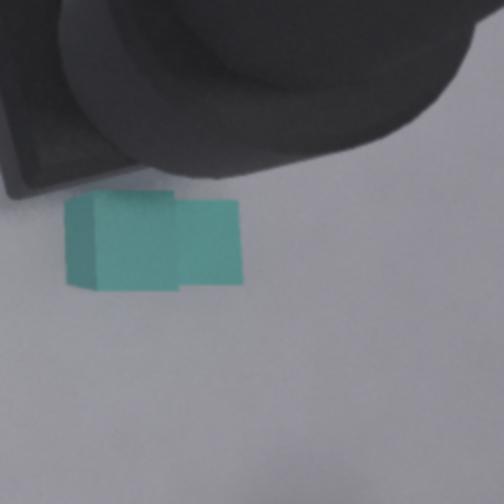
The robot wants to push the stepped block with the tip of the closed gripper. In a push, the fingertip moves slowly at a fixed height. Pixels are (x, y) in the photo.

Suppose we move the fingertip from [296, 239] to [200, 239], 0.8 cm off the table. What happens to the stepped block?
It slides along with almost no turn.
